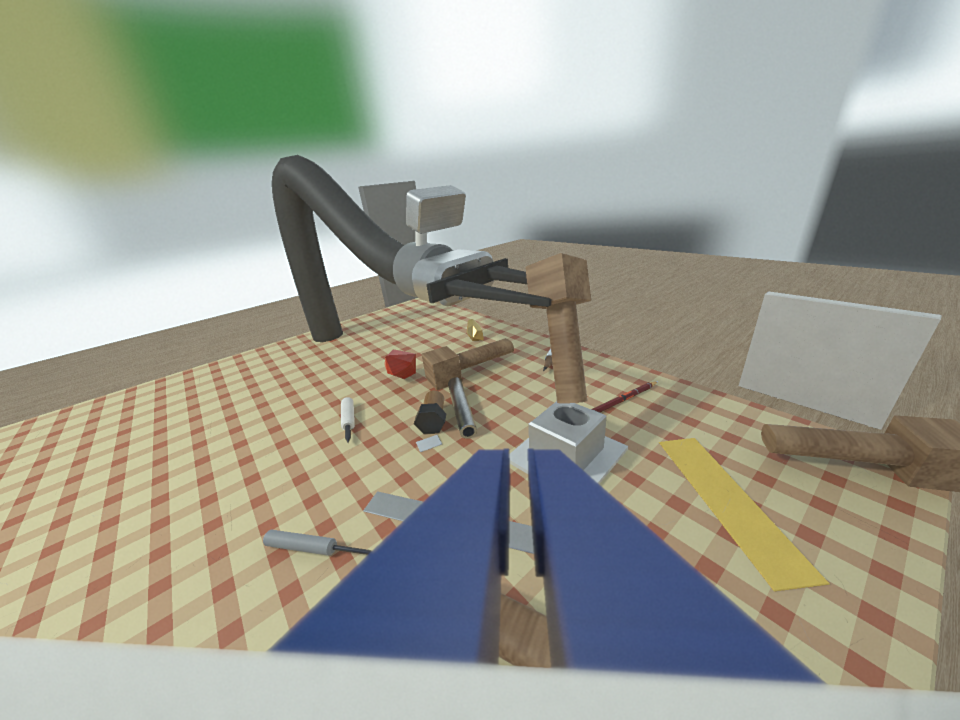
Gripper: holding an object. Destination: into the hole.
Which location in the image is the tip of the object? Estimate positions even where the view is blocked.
[572, 401]
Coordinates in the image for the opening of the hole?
[570, 415]
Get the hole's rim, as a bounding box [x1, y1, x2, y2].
[553, 406, 588, 424]
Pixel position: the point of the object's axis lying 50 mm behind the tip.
[565, 345]
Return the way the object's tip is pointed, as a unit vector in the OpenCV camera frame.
[0.11, 0.99, -0.04]
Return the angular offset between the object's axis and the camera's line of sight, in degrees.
84°
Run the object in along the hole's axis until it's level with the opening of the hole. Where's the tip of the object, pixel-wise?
[571, 414]
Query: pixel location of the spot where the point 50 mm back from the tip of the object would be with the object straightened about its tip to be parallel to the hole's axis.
[573, 351]
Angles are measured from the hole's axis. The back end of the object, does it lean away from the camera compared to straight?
Yes
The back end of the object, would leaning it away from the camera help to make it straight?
No
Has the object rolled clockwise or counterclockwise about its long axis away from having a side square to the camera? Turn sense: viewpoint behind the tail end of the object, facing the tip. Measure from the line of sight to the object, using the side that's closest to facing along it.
Clockwise
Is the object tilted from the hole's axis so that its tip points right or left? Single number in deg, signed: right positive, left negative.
+8
